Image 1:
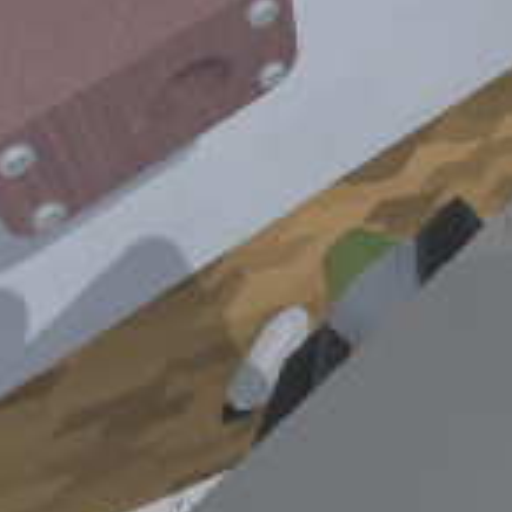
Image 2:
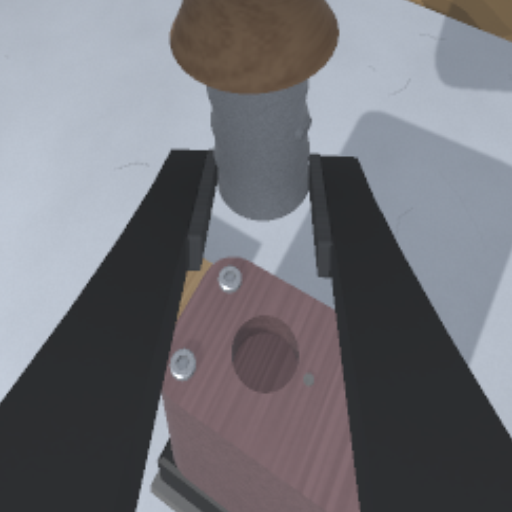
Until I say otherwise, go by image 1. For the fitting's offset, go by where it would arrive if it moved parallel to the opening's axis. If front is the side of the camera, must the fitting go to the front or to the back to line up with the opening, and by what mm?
To the front, 11.6 mm.

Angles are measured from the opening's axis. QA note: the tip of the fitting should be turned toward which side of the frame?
Right

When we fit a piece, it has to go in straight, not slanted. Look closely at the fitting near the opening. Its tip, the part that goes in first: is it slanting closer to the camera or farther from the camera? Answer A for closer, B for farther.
A

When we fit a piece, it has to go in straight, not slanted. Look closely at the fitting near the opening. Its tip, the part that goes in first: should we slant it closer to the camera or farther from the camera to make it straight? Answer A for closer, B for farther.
B

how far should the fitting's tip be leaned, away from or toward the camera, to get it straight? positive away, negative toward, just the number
+3°

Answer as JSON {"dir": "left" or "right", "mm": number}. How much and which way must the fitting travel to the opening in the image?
{"dir": "left", "mm": 3.1}

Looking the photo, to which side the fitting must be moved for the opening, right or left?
Left

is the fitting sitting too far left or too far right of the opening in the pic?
too far right
